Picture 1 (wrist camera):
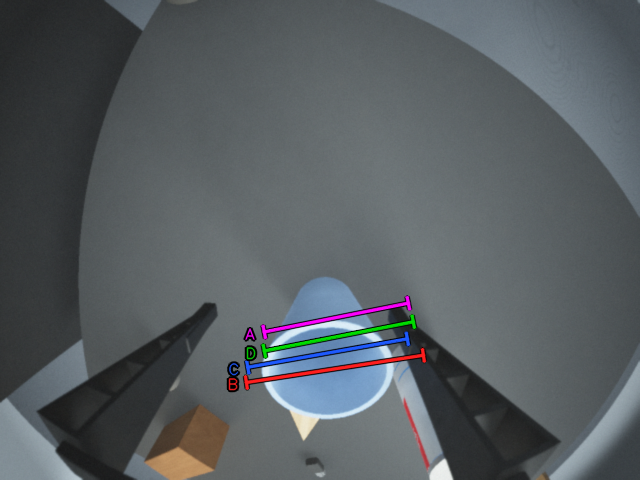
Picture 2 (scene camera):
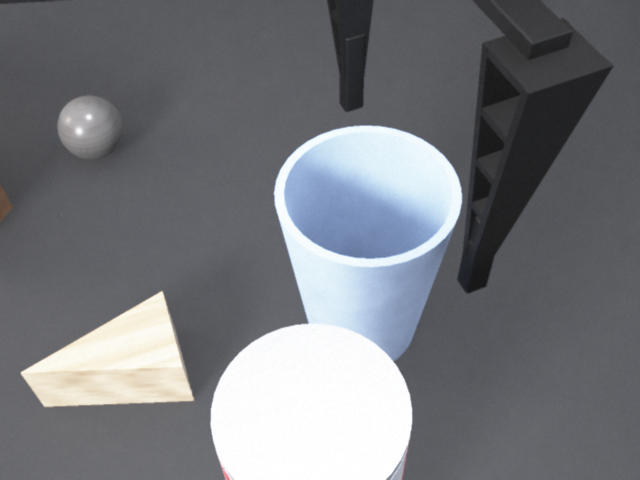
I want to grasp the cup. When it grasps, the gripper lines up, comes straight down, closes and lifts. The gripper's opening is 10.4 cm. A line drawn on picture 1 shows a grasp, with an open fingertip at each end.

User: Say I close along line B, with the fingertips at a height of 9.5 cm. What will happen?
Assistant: It's held firmly, and lifts cleanly.
